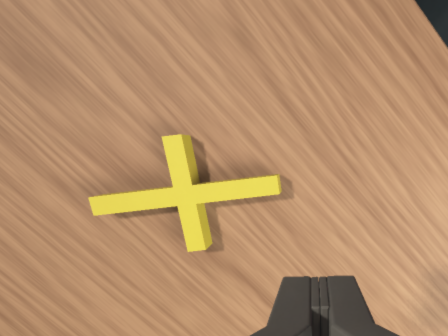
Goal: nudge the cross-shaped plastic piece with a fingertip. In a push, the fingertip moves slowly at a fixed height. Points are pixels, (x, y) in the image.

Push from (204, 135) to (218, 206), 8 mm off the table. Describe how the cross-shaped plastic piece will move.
It slides, and turns clockwise by about 20° (seen from above).
